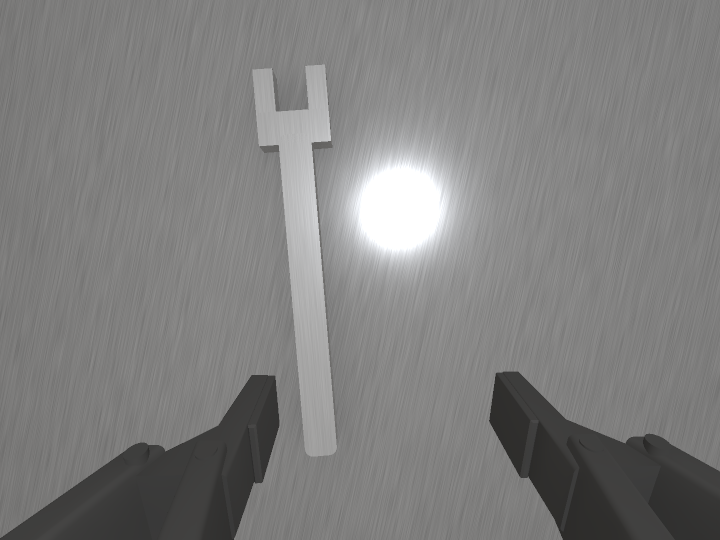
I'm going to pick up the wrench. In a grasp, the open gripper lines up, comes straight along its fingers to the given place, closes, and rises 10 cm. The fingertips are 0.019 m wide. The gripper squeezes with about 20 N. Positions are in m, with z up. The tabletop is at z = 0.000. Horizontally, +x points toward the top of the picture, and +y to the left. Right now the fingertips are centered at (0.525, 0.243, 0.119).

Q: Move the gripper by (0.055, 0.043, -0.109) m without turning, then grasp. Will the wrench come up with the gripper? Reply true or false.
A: true
